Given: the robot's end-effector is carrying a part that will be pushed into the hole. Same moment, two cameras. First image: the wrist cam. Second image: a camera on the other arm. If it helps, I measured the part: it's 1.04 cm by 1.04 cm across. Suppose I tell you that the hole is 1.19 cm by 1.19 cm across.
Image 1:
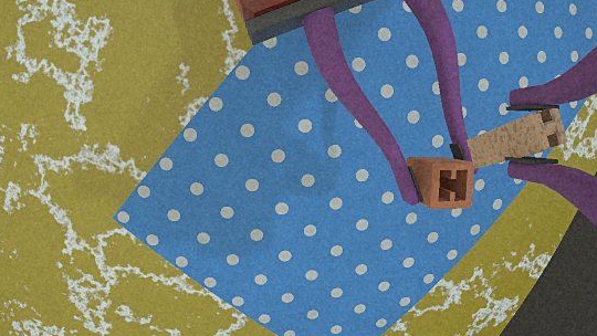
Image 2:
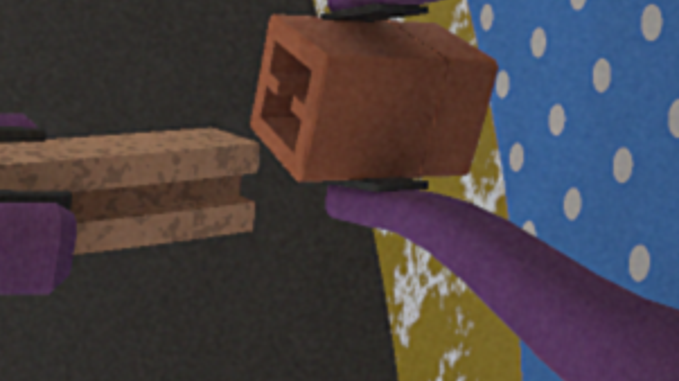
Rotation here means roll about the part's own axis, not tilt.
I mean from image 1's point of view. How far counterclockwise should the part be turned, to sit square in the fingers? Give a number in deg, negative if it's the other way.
-15
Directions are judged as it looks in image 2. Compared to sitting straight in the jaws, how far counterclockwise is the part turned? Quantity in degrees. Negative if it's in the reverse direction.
15
